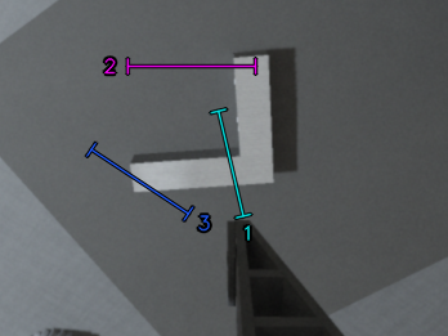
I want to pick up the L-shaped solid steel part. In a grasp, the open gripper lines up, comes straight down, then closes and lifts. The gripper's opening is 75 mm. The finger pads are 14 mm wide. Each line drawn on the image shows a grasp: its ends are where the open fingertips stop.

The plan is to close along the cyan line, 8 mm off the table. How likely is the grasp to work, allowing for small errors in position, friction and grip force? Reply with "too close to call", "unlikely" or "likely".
likely
